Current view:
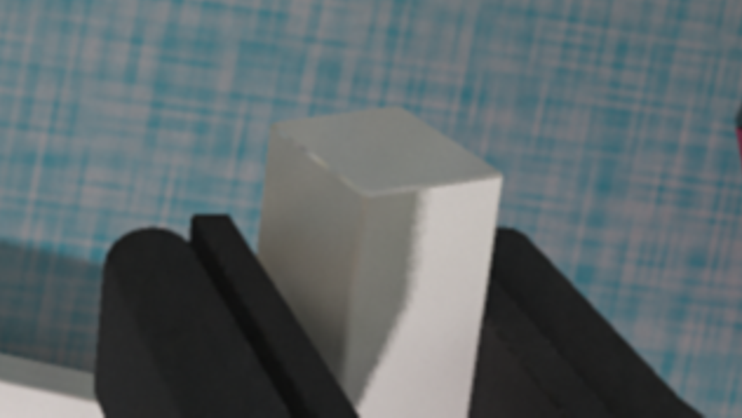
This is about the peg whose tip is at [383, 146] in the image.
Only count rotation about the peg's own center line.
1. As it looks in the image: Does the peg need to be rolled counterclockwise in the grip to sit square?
no
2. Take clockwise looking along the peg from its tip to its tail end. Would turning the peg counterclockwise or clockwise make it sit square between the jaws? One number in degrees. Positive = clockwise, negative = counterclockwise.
+14.7
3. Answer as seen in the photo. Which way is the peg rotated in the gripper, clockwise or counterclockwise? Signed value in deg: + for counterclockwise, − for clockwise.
+14.7
